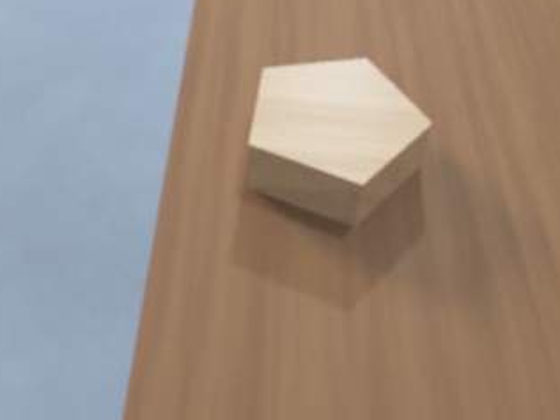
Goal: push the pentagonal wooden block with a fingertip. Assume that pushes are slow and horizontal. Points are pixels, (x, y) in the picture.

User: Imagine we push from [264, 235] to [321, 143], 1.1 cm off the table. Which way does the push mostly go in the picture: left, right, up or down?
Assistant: up

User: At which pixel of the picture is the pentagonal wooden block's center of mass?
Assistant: [331, 134]

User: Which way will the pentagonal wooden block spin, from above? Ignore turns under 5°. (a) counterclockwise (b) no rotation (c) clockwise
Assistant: b
